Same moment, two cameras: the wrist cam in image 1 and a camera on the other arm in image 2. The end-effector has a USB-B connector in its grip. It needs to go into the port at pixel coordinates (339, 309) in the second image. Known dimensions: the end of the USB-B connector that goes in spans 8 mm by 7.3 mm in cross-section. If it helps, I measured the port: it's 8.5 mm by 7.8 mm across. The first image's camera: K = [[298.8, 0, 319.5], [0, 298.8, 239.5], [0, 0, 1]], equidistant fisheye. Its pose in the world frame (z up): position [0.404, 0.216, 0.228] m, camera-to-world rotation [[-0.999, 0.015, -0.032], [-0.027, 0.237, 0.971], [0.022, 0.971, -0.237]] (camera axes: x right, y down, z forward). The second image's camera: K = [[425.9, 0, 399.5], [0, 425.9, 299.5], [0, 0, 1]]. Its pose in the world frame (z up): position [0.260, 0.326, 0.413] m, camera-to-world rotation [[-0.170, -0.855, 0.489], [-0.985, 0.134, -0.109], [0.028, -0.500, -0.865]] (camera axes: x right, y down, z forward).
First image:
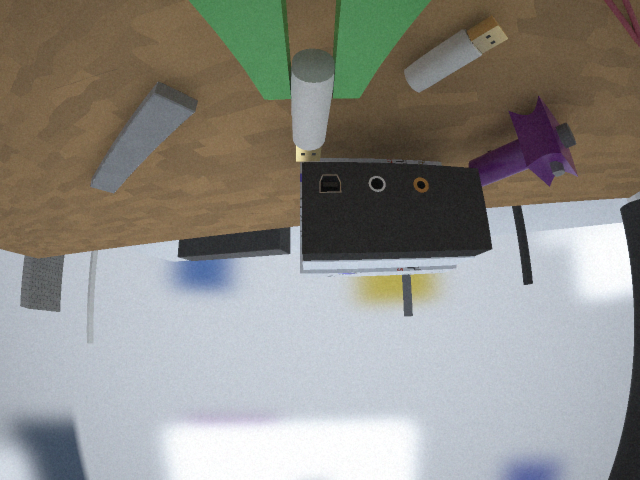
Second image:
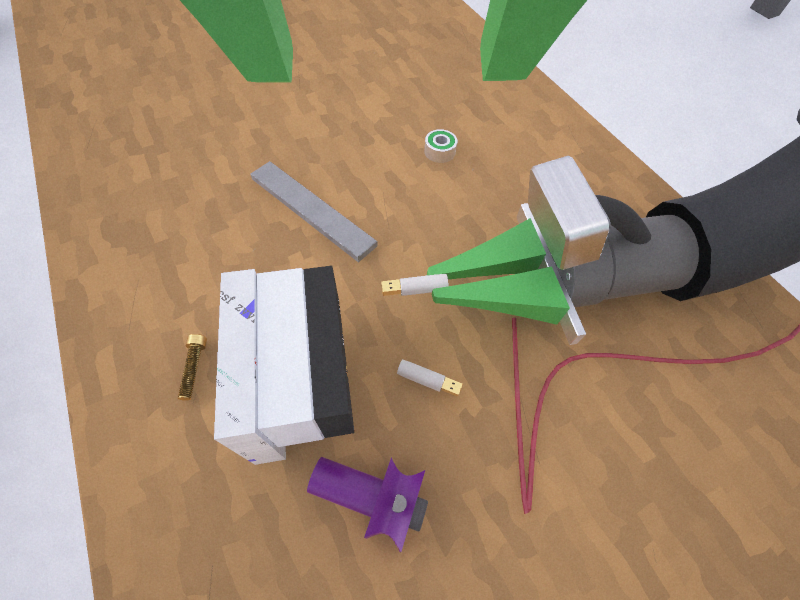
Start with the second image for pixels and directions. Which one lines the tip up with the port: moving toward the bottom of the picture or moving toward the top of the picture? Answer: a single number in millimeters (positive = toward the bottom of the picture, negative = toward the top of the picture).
8.8
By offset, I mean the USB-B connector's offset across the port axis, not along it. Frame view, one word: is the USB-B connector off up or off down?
up
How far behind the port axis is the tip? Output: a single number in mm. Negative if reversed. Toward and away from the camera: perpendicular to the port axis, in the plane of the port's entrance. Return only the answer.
3.7
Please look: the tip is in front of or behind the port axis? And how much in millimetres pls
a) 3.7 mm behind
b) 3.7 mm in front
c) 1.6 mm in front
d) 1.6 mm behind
a
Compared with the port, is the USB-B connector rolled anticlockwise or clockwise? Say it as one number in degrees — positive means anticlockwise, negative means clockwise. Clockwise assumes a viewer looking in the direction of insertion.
0
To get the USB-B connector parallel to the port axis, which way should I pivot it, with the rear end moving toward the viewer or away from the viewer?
Away
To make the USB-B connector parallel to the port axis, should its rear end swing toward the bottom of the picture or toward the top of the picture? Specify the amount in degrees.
1 degree up
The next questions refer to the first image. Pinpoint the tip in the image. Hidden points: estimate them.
[307, 152]
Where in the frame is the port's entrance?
[330, 183]
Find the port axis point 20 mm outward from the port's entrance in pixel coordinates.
[333, 161]
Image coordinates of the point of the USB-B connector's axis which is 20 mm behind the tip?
[309, 120]
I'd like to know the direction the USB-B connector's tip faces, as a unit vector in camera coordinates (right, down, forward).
[-0.06, 0.21, 0.98]
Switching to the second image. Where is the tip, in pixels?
[382, 289]
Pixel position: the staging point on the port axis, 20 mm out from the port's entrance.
[370, 304]
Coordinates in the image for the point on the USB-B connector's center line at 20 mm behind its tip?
[412, 286]
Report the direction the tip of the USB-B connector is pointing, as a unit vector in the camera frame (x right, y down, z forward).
[-0.99, 0.12, -0.06]
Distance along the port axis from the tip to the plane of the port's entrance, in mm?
29.0 mm
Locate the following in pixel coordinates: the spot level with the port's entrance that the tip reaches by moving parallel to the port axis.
[337, 295]
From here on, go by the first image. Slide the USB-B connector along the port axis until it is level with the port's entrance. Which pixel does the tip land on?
[308, 186]
